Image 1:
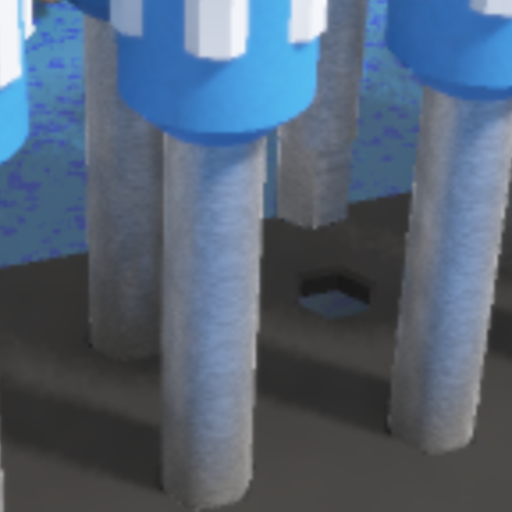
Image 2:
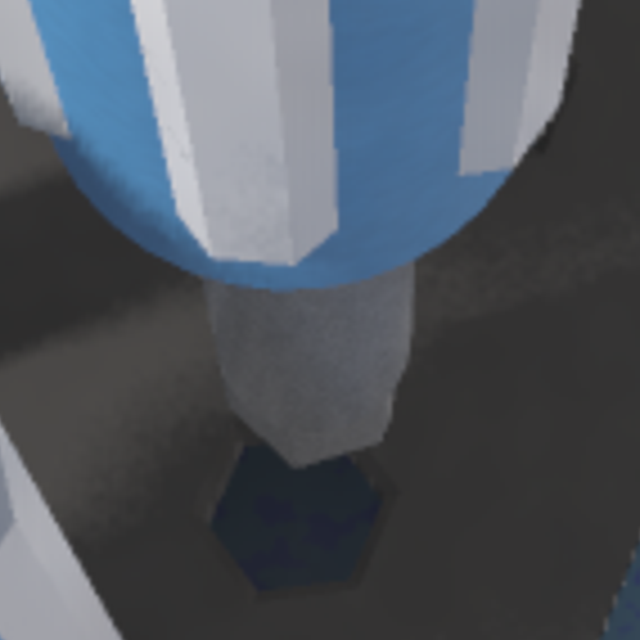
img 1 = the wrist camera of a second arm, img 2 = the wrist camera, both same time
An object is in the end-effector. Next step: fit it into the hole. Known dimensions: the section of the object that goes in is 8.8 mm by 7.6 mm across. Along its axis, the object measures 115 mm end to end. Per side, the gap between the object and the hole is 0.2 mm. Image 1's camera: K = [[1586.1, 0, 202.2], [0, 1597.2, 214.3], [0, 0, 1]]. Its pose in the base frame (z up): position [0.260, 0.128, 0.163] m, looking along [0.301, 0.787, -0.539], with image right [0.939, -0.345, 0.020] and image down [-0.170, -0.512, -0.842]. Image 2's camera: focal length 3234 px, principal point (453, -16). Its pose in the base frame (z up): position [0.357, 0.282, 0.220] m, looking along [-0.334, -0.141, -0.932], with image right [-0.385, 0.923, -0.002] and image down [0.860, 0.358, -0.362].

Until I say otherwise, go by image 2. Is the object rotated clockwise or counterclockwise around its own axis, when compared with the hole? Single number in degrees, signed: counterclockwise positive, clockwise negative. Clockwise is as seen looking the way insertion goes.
+10

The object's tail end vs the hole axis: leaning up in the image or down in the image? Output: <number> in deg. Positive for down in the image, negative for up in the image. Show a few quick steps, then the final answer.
Tip at (316, 381)
50 mm back along its center line: (293, 69)
If it were straight, that would be at (255, 10)
The difference has a component of 59.1 px down in the image
At about 28.2 px/mm, that's 59.1 / 28.2 = 2.1 mm
Its tail end leans asin(2.1 / 50) = 2° that way, so its tip points up in the image
So: +2

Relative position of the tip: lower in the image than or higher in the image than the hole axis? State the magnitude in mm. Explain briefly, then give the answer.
Tip at (316, 381), hole at (294, 504)
Gap along the axis ≈ 11.5 mm
Pushed straight in, it lands at (325, 437)
Its miss has a component of 67.4 px up in the image
Scale that way ≈ 19.39 px/mm
Offset = 67.4 / 19.39 = 3.5 mm
So: higher, 3.5 mm

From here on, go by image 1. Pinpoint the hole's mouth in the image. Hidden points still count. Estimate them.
(334, 291)

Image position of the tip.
(309, 211)

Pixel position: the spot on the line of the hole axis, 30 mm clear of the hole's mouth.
(353, 55)

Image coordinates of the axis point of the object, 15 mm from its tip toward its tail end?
(319, 88)

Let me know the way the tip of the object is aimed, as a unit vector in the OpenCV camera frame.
[-0.03, 0.87, 0.50]

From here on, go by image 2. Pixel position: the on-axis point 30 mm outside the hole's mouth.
(260, 352)

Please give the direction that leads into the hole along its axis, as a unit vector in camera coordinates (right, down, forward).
[0.00, 0.36, 0.93]

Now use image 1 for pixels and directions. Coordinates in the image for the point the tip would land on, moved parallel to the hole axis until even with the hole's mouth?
(304, 296)
